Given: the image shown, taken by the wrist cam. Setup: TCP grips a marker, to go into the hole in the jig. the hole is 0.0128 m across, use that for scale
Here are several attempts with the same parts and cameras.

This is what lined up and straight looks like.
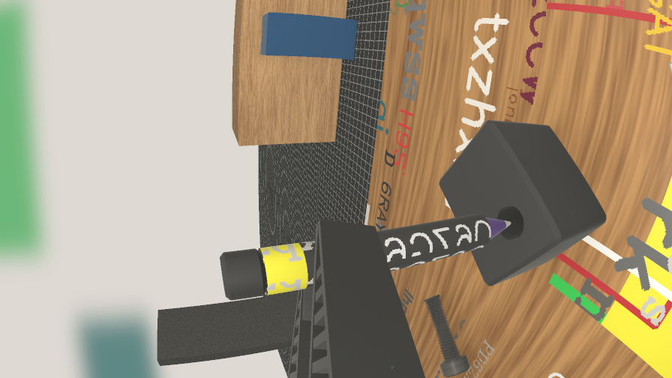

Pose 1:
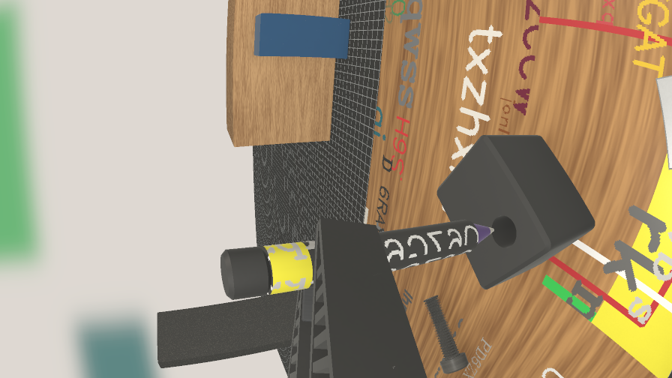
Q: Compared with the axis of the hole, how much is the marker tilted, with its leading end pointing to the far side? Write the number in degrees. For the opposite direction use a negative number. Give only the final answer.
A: 7

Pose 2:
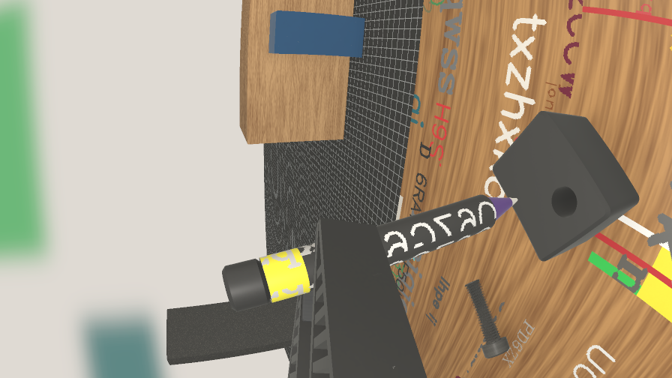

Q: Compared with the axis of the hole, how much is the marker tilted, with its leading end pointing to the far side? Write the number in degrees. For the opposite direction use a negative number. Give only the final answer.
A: -4

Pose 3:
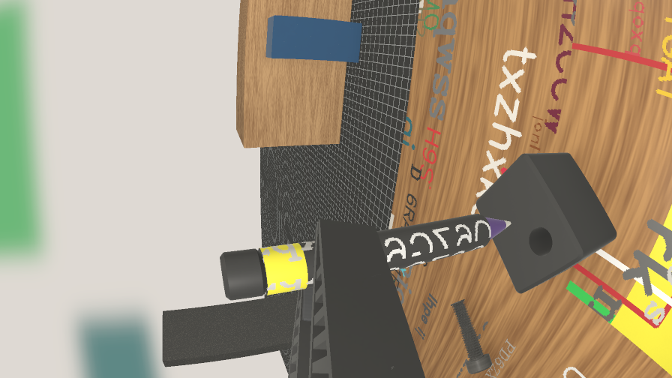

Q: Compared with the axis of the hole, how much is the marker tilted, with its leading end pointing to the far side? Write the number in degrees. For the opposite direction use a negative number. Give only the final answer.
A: 0
